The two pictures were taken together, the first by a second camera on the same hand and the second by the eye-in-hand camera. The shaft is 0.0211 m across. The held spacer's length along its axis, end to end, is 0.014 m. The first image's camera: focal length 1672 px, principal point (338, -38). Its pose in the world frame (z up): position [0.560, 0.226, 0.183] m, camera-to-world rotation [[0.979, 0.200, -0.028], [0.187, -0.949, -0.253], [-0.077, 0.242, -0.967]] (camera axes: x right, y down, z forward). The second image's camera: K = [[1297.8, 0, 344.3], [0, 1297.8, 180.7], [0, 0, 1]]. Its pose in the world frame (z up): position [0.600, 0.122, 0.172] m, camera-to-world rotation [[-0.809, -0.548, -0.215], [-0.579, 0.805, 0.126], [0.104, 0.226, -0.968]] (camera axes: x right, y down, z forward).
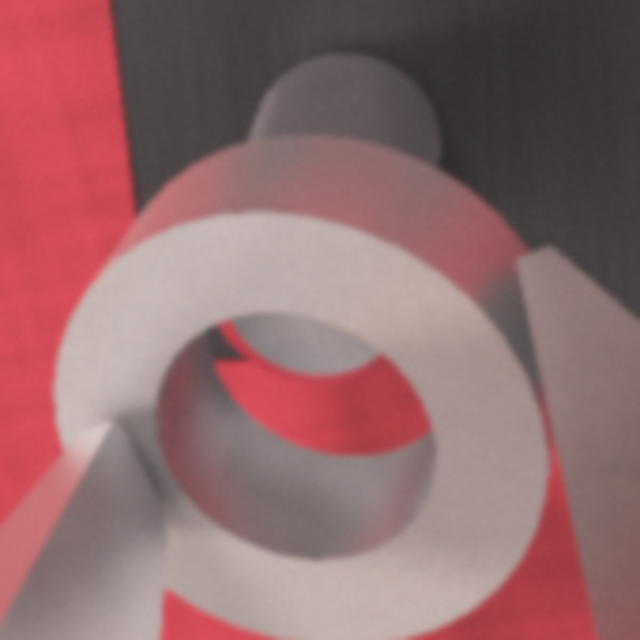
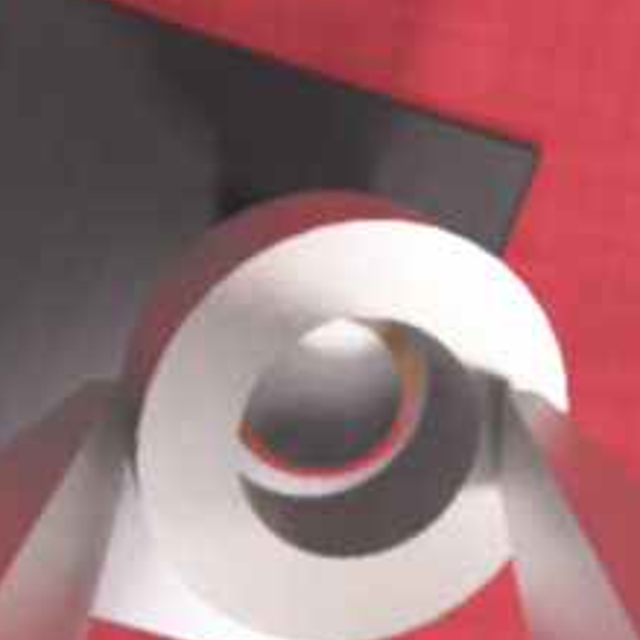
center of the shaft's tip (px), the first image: (316, 289)
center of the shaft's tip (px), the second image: (323, 395)
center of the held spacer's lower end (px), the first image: (333, 343)
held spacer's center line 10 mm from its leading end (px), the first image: (305, 409)
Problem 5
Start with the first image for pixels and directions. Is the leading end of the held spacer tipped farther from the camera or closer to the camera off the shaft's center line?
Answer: closer
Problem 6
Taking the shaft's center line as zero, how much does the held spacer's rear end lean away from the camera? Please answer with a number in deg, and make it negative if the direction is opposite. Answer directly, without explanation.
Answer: 7
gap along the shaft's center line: 5.5 mm
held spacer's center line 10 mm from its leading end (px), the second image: (348, 423)
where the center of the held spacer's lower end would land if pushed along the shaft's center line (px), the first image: (338, 315)
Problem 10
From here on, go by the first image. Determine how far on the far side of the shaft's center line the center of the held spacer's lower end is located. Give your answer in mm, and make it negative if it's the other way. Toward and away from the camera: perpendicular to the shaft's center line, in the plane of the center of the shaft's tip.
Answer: 2.1
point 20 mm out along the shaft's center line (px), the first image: (293, 398)
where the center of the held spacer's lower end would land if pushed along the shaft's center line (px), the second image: (316, 367)
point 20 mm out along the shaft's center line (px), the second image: (343, 479)
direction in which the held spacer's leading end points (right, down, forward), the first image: [0.23, -0.34, 0.91]
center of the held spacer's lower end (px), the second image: (320, 387)
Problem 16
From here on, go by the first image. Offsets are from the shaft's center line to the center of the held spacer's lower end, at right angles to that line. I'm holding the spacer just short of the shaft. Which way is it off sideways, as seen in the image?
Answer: Right.
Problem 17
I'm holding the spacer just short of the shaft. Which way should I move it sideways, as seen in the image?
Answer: Left.
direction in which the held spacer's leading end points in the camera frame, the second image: [-0.28, -0.19, 0.94]
